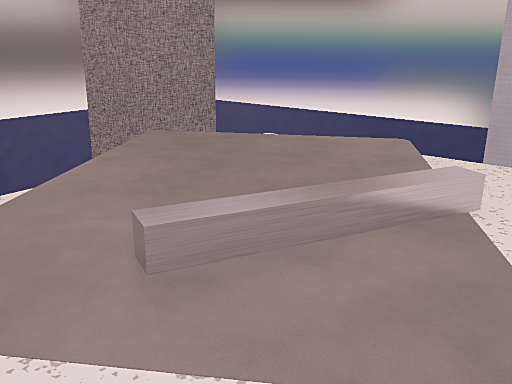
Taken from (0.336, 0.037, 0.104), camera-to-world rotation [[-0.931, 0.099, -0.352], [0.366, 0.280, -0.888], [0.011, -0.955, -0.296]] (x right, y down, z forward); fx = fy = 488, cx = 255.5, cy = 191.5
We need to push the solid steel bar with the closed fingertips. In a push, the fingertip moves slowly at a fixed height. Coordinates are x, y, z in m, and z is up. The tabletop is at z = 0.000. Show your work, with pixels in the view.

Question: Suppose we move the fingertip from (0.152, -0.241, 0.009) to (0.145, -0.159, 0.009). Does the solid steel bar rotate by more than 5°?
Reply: Center of mass: (331, 210)
Path: (354, 183) to (446, 221)
Looking along the push, its line passes 0.052 m left of the center of mass.
Pushing on the left turns it clockwise.
Answer: Yes.
